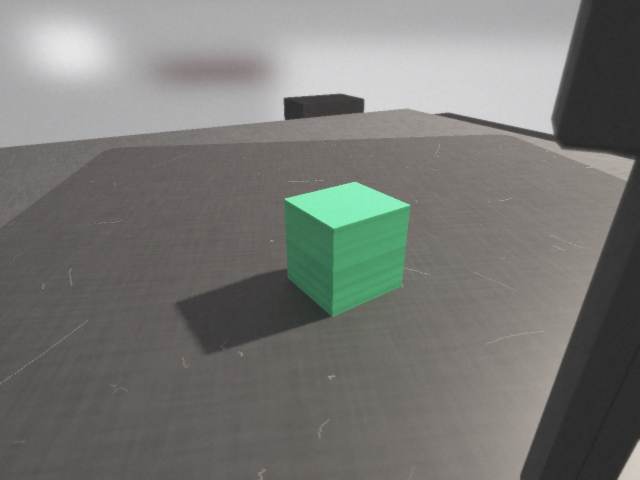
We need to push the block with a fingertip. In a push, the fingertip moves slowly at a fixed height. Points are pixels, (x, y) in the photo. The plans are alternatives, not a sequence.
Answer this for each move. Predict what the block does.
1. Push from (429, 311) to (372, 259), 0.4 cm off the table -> It slides, and turns counterclockwise by about 45° (seen from above).
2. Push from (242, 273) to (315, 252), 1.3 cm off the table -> It slides, and turns clockwise by about 25° (seen from above).
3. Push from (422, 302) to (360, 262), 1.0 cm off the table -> It slides, and turns counterclockwise by about 30° (seen from above).
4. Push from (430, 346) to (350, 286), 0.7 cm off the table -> It slides, and turns clockwise by about 5° (seen from above).
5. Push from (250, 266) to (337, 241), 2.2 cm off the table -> It slides along with almost no turn.
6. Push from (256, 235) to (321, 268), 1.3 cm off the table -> It slides, and turns counterclockwise by about 40° (seen from above).
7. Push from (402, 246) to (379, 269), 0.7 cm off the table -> It slides, and turns clockwise by about 20° (seen from above).
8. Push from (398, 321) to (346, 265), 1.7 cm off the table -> It slides, and turns clockwise by about 10° (seen from above).
